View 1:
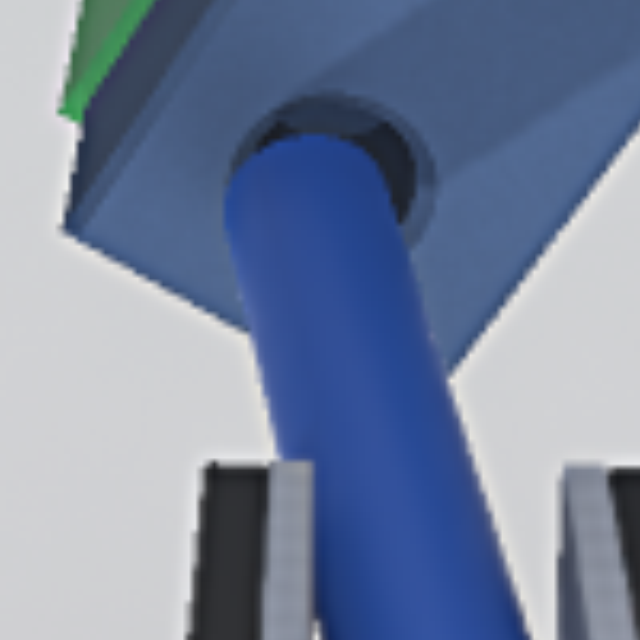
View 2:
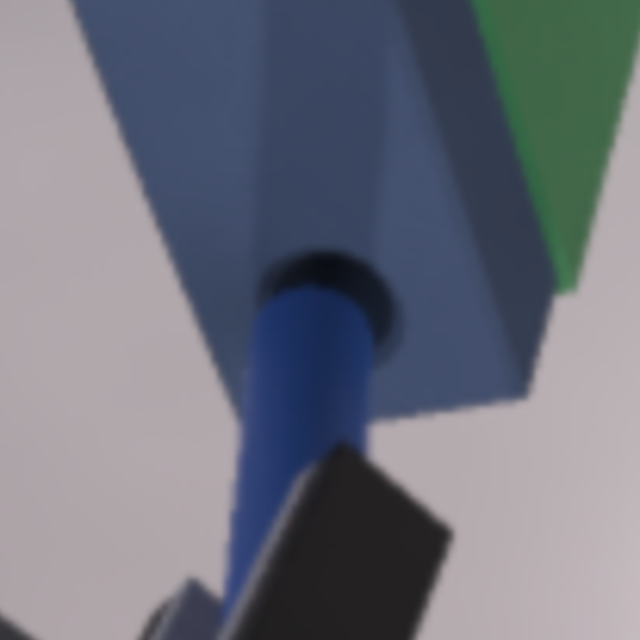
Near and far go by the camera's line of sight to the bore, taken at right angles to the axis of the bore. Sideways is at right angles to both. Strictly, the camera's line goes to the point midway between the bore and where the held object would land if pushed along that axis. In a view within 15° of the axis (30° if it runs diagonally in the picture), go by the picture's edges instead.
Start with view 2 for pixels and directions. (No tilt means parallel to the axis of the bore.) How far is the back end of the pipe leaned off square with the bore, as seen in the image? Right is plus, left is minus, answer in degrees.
9.6°
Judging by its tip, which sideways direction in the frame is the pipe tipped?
Left
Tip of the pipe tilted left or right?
Left
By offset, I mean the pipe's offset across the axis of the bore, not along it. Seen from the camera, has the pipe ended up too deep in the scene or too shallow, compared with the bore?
Too deep
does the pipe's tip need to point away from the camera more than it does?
no
